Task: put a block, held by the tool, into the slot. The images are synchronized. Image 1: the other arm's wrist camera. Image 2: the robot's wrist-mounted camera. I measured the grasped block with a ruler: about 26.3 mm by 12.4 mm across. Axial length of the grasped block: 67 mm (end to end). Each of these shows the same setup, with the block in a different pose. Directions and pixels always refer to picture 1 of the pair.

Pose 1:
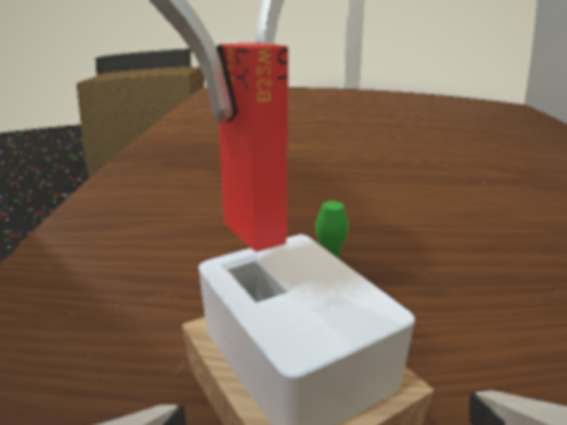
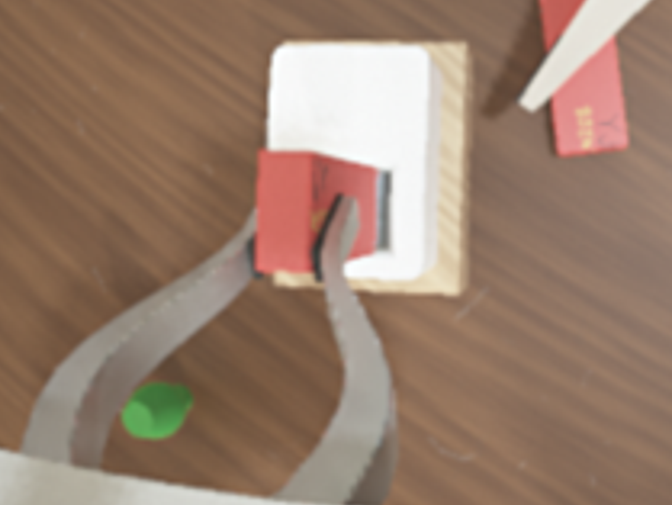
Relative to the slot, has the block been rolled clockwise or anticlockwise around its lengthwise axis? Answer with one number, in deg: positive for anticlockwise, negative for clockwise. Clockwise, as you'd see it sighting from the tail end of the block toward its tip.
0
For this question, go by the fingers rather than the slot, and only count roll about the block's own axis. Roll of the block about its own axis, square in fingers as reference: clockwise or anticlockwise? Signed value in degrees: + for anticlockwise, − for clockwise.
0
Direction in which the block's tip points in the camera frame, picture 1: [-0.04, 0.88, 0.48]
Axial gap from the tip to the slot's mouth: 18.3 mm

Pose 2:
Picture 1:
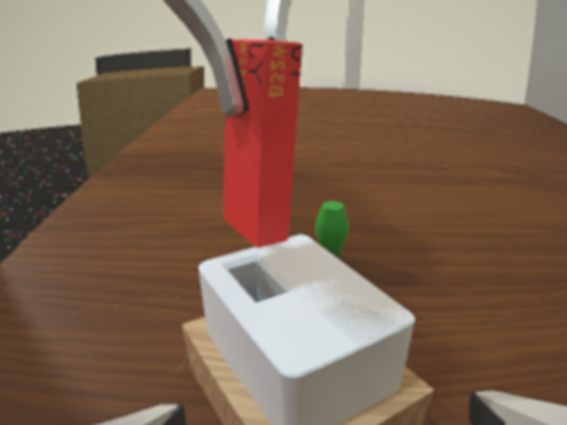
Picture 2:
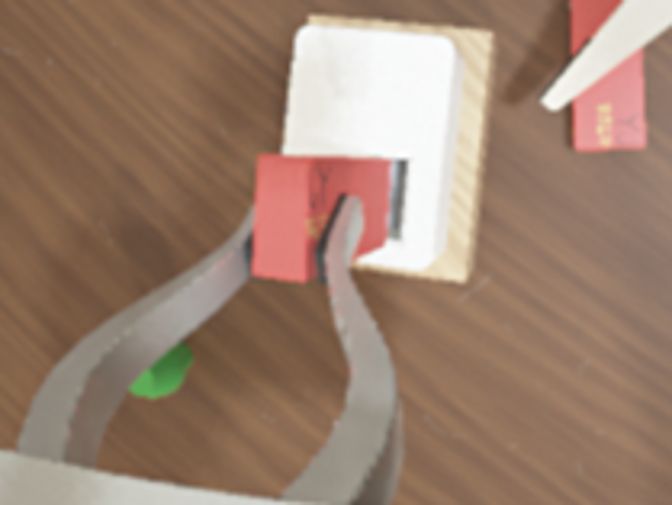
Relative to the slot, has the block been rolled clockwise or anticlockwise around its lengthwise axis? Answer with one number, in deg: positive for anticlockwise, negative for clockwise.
2
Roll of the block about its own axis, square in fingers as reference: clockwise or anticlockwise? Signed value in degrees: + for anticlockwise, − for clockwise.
-3
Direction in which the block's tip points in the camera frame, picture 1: [-0.09, 0.89, 0.44]
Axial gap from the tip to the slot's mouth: 19.7 mm

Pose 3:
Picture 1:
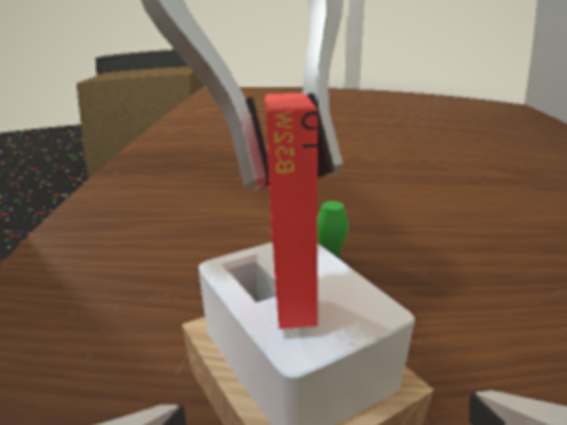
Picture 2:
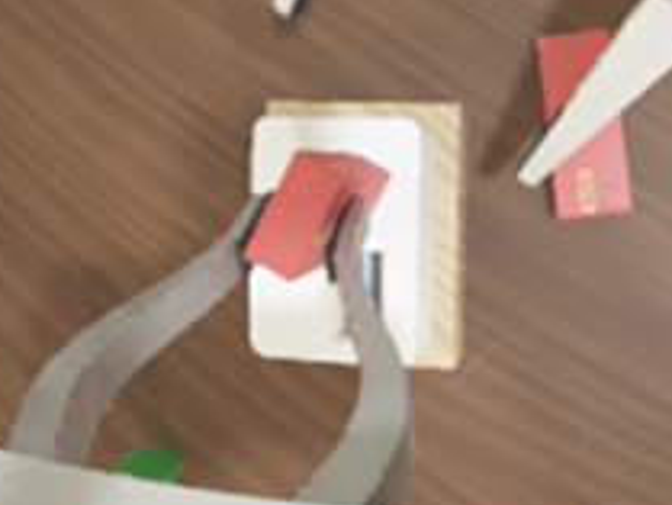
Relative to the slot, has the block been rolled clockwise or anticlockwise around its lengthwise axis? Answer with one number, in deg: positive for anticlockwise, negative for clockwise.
-27
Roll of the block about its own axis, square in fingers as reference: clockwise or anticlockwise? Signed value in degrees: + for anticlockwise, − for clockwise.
-27
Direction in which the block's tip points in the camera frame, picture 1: [0.00, 0.89, 0.46]
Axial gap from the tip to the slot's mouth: 3.9 mm
